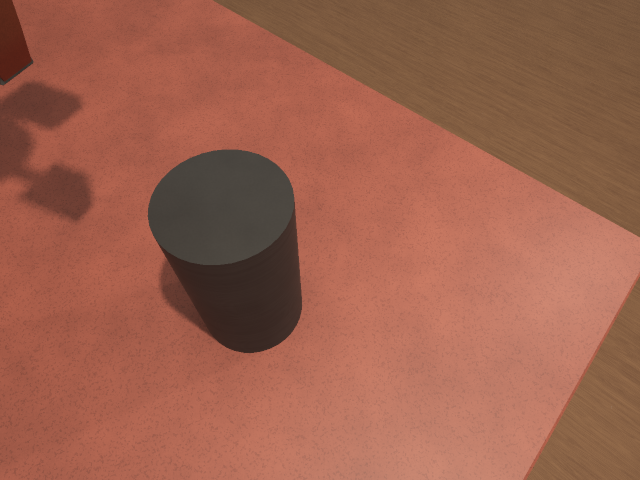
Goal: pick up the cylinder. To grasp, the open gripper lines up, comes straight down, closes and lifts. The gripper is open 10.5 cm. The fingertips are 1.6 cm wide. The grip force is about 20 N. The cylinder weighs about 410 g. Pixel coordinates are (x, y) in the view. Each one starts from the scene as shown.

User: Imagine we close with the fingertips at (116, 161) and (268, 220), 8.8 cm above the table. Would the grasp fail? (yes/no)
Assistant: yes

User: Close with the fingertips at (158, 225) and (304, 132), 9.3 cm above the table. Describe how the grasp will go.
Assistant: A finger hits the cylinder on the way in.

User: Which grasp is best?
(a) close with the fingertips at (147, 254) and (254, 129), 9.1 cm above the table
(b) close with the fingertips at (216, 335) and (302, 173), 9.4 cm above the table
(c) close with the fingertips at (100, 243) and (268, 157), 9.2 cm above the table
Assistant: (b)
